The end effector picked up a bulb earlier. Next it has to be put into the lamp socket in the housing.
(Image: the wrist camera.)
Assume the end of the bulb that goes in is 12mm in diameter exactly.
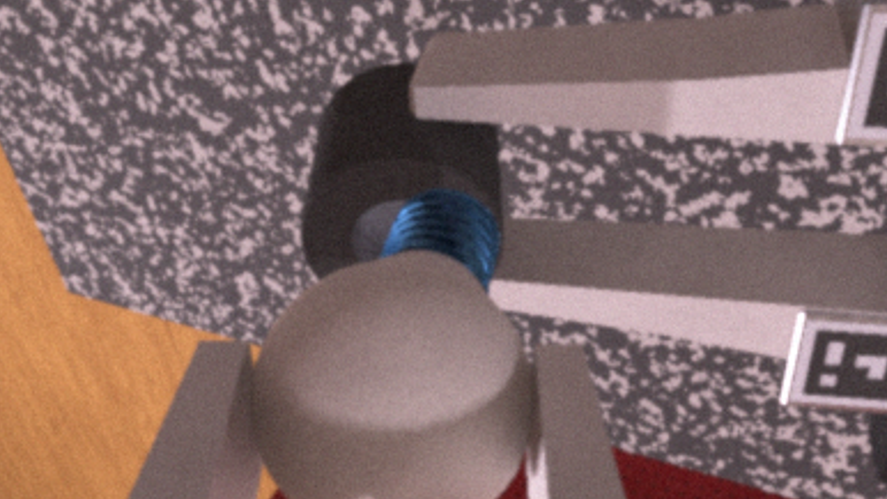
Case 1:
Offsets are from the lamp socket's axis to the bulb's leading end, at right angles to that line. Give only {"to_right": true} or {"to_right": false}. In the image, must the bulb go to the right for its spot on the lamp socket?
{"to_right": false}

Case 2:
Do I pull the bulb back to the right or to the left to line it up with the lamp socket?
left

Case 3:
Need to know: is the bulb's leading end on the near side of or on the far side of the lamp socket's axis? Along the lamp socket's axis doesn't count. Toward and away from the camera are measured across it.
near side

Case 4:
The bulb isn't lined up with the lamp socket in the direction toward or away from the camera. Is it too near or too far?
Too near

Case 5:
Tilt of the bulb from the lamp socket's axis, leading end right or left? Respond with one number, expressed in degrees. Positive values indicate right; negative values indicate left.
10.1

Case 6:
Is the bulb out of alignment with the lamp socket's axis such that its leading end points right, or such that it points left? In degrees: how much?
10.1° right

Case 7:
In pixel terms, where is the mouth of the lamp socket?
(402, 243)

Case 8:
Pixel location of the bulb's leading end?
(448, 231)

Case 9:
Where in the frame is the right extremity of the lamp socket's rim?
(452, 245)

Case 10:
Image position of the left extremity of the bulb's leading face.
(396, 224)

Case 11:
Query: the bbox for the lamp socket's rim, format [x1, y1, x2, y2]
[351, 201, 452, 282]

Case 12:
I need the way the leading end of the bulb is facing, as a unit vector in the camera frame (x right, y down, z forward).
[0.15, -0.64, 0.76]

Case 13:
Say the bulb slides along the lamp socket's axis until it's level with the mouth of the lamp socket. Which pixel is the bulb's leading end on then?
(449, 171)

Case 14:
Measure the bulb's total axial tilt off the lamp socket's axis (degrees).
10.1
